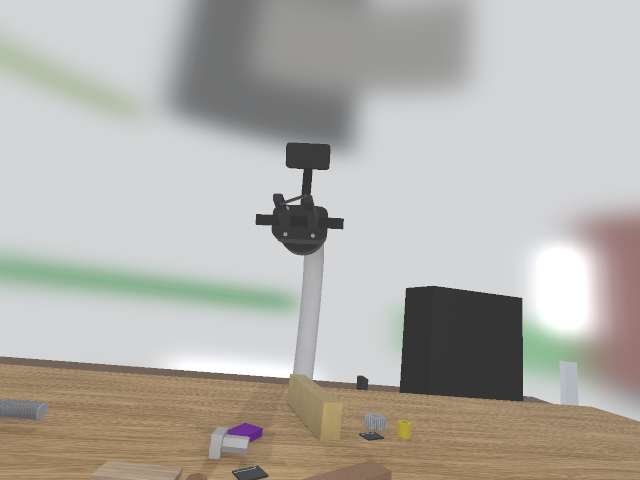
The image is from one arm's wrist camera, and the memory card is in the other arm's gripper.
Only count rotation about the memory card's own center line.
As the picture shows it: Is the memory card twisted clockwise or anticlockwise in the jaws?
anticlockwise
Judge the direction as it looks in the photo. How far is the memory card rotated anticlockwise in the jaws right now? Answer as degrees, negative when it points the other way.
21
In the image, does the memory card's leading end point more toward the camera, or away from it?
toward
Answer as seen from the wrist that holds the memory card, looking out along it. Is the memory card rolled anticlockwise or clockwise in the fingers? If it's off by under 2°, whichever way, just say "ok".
clockwise
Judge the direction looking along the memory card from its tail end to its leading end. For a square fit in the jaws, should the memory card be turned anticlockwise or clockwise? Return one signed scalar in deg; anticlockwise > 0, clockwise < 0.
21
